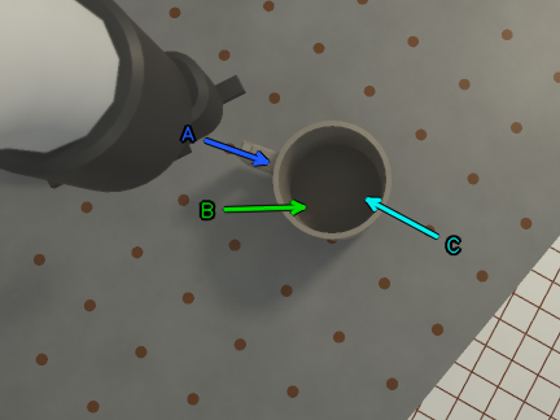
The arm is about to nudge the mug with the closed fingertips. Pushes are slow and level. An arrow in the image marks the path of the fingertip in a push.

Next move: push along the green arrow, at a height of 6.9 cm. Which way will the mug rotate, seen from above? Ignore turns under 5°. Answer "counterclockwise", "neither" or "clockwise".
counterclockwise
